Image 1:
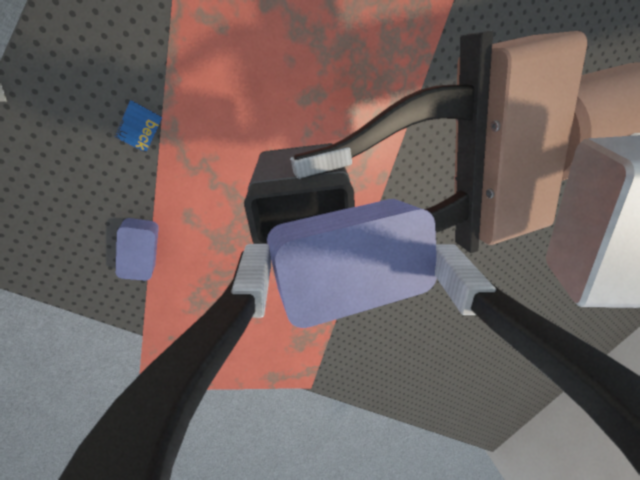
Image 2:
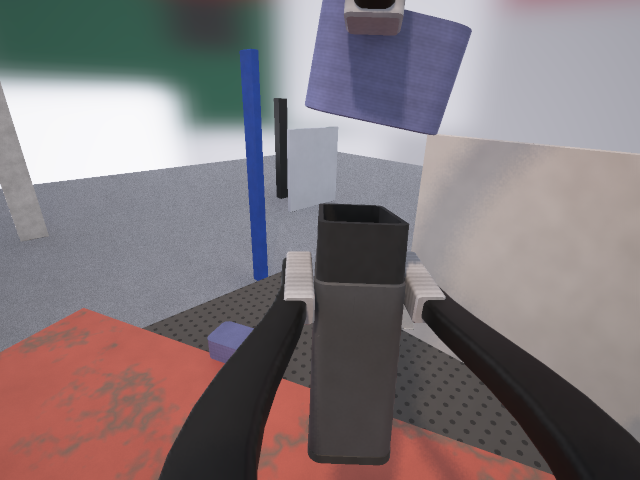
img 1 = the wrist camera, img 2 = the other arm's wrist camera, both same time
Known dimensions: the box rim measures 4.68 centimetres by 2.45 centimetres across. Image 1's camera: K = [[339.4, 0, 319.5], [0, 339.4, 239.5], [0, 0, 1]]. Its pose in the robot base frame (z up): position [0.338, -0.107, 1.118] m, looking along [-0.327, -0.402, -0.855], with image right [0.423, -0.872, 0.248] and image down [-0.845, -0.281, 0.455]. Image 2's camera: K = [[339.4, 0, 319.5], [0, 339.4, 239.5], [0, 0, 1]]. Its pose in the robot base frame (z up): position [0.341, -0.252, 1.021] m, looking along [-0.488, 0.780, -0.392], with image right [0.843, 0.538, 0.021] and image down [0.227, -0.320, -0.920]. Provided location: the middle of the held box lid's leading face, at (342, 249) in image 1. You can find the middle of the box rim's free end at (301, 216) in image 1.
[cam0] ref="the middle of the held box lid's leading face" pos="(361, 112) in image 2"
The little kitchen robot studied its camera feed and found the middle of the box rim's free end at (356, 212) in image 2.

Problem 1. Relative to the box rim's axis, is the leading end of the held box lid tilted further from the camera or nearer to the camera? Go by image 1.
Further

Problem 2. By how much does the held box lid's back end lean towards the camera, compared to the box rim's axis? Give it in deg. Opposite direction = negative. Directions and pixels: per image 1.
+9

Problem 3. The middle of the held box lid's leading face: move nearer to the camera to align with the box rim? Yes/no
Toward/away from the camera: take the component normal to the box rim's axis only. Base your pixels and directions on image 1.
Yes

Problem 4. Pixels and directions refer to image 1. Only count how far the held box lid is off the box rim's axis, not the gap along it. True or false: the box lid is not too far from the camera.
False

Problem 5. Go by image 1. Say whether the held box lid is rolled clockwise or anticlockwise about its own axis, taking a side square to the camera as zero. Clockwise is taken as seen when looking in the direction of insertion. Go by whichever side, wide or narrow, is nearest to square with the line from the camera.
Clockwise

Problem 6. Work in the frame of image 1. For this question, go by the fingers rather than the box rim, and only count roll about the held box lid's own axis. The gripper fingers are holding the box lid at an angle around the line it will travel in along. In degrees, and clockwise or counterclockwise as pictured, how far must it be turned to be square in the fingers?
11 degrees, clockwise

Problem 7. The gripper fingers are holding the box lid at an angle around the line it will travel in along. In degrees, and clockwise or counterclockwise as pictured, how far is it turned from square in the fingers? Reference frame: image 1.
11 degrees, counterclockwise

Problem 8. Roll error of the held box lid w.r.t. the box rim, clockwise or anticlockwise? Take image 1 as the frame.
Anticlockwise

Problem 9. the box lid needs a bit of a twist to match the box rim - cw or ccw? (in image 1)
cw
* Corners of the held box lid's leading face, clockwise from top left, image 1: (263, 228), (403, 195), (409, 267), (281, 303)
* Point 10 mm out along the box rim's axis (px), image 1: (302, 227)
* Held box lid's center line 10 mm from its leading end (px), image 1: (351, 258)
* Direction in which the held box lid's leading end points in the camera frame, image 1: [-0.26, -0.29, 0.92]
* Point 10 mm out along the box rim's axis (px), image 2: (358, 181)
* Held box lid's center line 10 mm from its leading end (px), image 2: (370, 71)
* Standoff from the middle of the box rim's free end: 28.7 mm
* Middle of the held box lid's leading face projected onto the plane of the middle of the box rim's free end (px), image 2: (354, 218)
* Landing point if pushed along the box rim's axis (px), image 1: (334, 216)
